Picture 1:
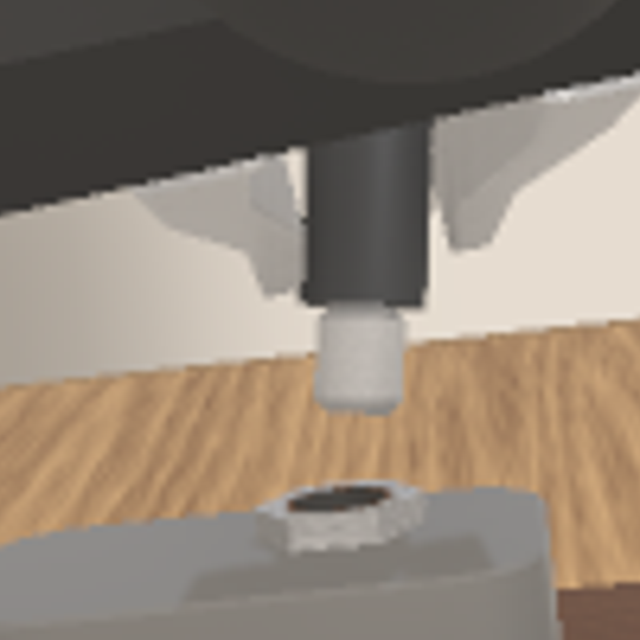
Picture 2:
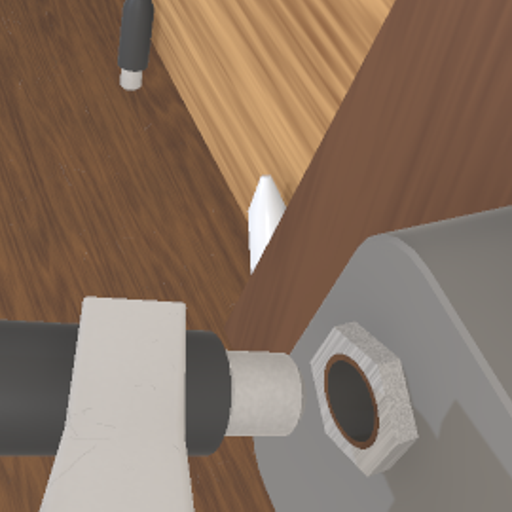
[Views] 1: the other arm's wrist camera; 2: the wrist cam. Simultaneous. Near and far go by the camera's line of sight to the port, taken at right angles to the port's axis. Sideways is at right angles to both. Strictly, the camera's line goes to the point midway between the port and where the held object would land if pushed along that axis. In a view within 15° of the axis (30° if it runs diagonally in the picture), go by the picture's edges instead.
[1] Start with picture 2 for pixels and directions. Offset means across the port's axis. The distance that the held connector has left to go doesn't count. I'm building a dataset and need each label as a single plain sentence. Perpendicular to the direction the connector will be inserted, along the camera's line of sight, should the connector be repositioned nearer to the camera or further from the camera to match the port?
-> It should be repositioned further from the camera.

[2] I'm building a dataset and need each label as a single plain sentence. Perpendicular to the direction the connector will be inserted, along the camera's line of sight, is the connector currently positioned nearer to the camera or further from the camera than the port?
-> It is positioned nearer to the camera.

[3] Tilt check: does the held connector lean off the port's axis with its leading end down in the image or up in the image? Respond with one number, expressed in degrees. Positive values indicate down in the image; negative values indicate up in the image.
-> 14.5

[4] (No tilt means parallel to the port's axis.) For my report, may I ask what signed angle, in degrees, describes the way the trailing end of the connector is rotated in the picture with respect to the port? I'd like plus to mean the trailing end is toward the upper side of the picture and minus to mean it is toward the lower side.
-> +14.5°

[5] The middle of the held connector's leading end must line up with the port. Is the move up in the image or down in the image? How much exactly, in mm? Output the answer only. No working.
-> down, 3.2 mm

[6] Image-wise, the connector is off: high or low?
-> High
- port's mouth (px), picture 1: (338, 499)
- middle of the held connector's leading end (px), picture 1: (357, 413)
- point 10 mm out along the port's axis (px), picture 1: (330, 424)
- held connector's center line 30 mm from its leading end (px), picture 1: (367, 184)
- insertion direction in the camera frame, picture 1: [0.09, 0.99, 0.12]
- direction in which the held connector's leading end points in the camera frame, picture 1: [-0.03, 0.99, -0.10]
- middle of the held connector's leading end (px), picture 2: (292, 394)
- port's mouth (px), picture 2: (350, 400)
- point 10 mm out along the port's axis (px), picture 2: (294, 417)
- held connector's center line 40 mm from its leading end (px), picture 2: (25, 387)
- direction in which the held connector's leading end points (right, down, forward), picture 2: [0.92, 0.15, 0.37]
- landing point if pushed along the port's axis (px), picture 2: (351, 377)
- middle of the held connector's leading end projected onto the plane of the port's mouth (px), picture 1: (366, 492)

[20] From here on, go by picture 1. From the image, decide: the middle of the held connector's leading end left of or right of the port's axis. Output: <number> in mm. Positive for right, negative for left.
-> 3.6

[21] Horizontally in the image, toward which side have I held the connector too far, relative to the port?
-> The right.

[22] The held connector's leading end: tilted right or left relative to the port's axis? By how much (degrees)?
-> left, 8.8 degrees

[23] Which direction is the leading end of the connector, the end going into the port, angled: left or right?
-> left
